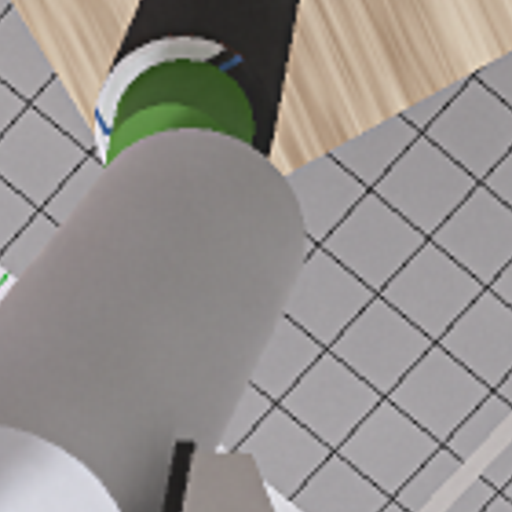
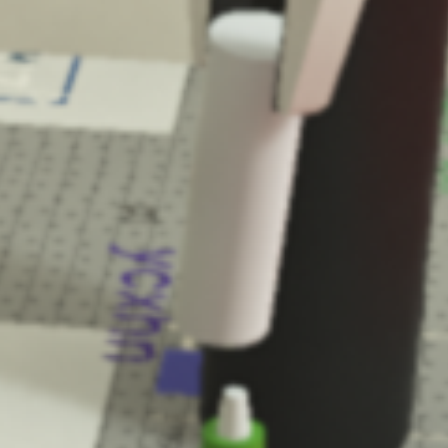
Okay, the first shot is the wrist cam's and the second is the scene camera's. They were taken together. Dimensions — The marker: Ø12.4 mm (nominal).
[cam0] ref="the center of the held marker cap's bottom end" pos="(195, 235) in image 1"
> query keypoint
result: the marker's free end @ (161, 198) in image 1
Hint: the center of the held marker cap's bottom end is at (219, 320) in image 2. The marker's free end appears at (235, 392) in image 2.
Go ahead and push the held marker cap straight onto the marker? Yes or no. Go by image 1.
No. Swing the held marker cap's back end 6.9° to the right and 2.1° toward the viewer, pivoting on its leading end. Move the held marker cap 3.3 mm to the left and 2.3 mm away from the viewer. Then guide it straight on.

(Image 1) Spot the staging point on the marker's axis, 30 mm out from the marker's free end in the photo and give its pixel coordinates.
(119, 336)

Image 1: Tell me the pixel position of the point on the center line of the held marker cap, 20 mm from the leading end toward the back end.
(134, 333)

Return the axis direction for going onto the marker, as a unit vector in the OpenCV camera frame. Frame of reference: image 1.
[0.00, -0.19, 0.98]

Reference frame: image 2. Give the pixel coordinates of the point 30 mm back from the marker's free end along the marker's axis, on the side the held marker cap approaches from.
(243, 237)

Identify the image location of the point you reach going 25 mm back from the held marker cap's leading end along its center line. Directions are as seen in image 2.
(237, 196)

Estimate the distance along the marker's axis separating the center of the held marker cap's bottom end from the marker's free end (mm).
12.8

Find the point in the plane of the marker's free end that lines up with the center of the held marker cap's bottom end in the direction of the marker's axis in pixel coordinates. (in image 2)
(216, 385)

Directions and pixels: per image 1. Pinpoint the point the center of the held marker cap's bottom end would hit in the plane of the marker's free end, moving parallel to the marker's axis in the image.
(209, 182)
